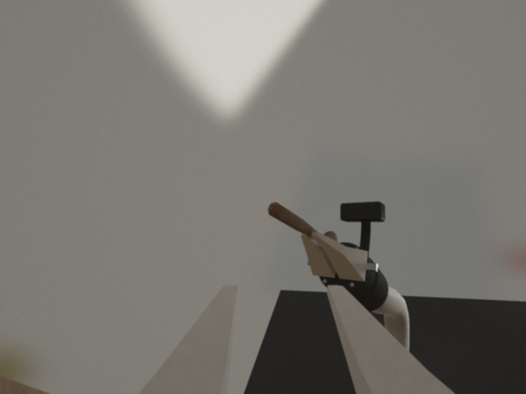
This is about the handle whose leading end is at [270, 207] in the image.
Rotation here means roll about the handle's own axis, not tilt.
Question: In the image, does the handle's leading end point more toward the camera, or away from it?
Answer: toward
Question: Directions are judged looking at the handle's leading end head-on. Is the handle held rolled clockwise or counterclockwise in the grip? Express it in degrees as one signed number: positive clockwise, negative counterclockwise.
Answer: 21.5
